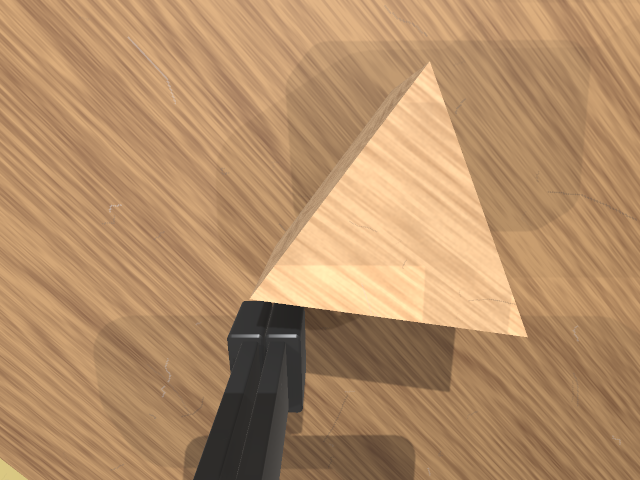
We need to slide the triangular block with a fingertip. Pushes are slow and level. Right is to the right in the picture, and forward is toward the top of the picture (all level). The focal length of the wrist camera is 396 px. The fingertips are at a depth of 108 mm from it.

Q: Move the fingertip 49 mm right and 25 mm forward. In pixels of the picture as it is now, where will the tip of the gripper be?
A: (463, 247)

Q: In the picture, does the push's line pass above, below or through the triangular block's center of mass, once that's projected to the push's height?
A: Below it

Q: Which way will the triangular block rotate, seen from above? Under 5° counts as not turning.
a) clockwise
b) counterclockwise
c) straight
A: b

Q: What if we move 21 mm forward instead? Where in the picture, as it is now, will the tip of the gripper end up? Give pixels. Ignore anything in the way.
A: (272, 261)
